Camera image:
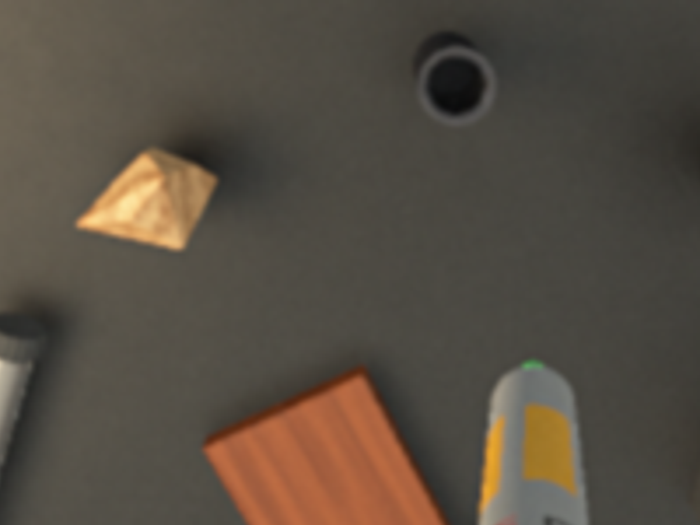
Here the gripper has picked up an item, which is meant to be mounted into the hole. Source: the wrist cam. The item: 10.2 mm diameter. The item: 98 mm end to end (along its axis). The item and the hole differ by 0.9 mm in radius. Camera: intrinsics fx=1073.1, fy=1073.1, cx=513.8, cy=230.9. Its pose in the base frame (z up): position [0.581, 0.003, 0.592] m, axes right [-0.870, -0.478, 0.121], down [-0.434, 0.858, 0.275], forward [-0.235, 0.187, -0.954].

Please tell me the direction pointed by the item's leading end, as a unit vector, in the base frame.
[-0.16, 0.00, -0.99]
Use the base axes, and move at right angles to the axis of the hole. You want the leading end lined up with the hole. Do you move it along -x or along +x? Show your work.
Move right ≈ -4.0 mm, along [-0.88, -0.48, 0.00]
Move toward the bottom of the picture ≈ -25.6 mm, along [-0.48, 0.88, 0.00]
x: -4.0 × -0.88 + -25.6 × -0.48 = 15.8 mm
=> +x
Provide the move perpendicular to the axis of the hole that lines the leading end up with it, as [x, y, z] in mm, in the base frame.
[15.9, -20.5, 0.0]
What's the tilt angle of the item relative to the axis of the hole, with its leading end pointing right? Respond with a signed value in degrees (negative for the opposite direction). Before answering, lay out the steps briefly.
Leading end at [532, 363]
30 mm back along its center line: [533, 450]
If it were straight, that would be at [570, 469]
The difference has a component of 36.4 px left
At about 8.97 px/mm, that's 36.4 / 8.97 = 4.1 mm
Its tail end leans asin(4.1 / 30) = 8° that way, so its leading end points right
=> 8
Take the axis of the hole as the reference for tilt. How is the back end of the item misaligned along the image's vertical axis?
Tilted up
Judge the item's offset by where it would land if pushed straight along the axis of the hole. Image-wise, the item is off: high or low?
Low
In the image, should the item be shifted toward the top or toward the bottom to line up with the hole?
Toward the top
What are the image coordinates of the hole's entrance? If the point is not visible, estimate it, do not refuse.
[457, 86]
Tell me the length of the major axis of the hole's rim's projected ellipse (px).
58
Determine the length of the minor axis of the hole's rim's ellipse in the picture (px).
57
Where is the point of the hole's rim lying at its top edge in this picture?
[456, 57]
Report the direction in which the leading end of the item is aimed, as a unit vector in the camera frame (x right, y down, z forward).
[0.01, -0.20, 0.98]
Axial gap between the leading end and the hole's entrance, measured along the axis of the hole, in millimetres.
Hard to tell when looking along the axis: roughly 77 to 100 mm. A side view would help.
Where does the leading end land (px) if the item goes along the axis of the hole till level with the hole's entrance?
[477, 206]
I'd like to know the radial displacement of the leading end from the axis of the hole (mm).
25.9
